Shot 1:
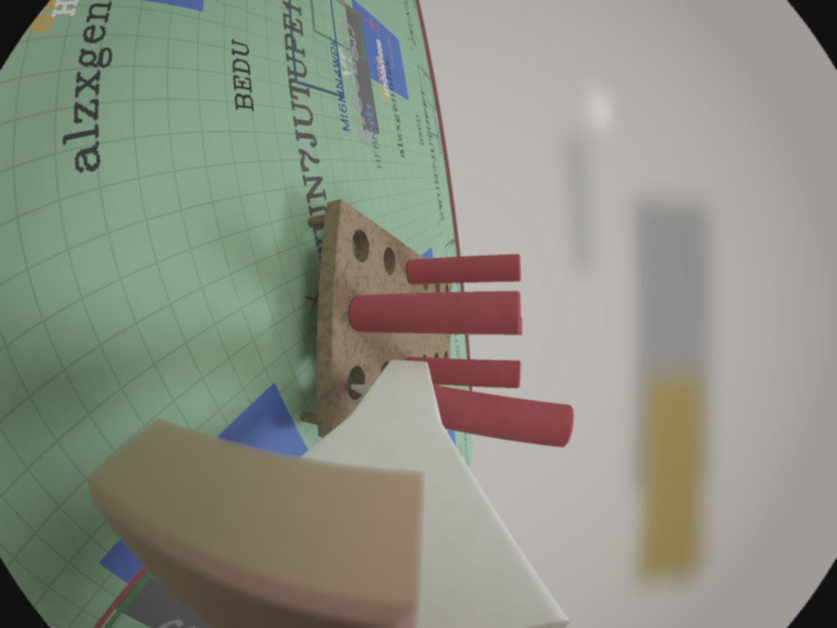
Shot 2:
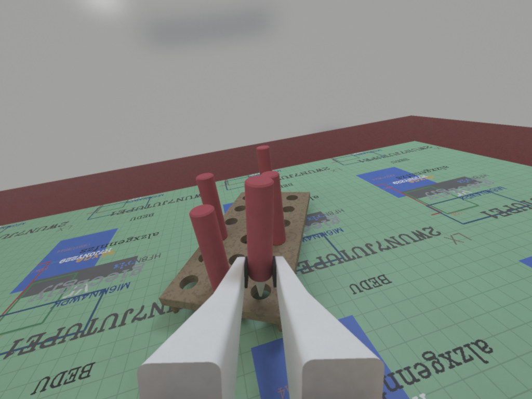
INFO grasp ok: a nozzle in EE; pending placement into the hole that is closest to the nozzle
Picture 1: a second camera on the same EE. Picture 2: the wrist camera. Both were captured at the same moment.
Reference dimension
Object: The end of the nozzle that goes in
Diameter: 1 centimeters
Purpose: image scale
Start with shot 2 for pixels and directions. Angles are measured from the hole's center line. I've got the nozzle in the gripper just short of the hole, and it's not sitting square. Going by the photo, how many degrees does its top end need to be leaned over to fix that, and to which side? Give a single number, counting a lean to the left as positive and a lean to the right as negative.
6.9°

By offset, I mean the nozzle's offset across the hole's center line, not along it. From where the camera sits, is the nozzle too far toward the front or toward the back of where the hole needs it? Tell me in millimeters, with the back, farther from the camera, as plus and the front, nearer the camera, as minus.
-4.2 mm
